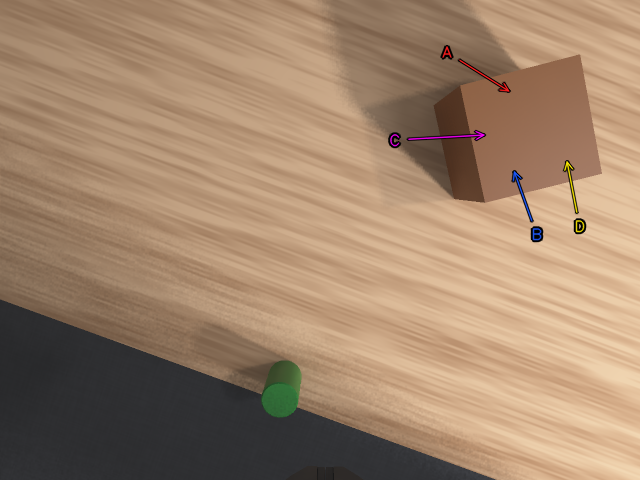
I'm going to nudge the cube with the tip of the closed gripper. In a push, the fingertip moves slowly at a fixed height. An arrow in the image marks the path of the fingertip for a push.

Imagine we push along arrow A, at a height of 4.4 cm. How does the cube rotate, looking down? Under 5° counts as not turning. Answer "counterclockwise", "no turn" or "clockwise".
clockwise
